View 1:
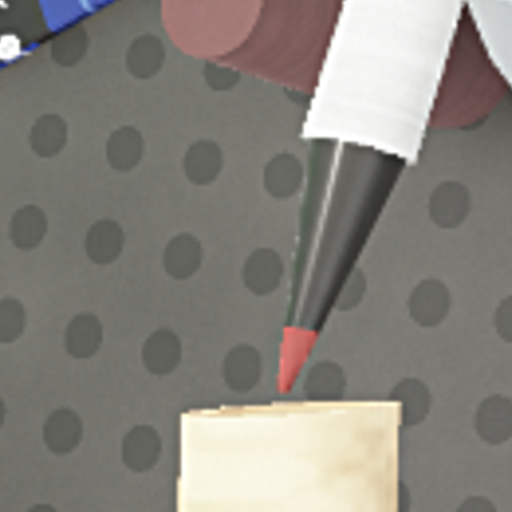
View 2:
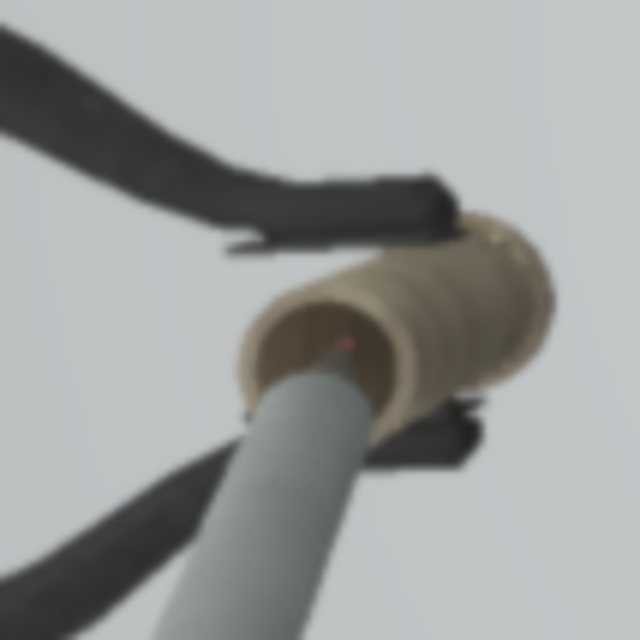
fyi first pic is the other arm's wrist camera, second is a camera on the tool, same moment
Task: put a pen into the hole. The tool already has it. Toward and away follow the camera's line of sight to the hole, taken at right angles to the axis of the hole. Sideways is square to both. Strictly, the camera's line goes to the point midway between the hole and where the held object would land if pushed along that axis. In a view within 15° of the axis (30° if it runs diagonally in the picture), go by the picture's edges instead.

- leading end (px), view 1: (282, 392)
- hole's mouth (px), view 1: (293, 408)
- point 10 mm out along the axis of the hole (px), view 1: (296, 284)
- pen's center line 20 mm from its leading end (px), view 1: (355, 159)
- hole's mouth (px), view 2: (327, 369)
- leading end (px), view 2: (347, 342)
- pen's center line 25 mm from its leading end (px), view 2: (306, 444)
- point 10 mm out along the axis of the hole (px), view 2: (283, 391)
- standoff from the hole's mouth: 1.2 mm
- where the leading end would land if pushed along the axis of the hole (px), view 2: (352, 340)
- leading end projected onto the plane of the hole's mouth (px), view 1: (282, 406)
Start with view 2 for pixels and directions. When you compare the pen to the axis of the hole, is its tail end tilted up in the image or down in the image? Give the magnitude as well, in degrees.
13.7° down
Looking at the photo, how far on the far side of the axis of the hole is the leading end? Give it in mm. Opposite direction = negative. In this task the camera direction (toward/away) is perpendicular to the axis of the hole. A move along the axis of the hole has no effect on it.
-3.2
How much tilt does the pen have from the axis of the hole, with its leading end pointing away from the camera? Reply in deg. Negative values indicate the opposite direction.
7.0
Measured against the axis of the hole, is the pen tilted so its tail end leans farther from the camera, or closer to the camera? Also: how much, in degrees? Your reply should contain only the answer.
7.0° closer
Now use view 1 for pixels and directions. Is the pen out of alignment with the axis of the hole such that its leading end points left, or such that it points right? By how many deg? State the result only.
14.7° left
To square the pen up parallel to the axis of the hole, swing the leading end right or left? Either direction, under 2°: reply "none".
right
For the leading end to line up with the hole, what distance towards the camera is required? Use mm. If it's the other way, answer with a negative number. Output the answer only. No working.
3.3
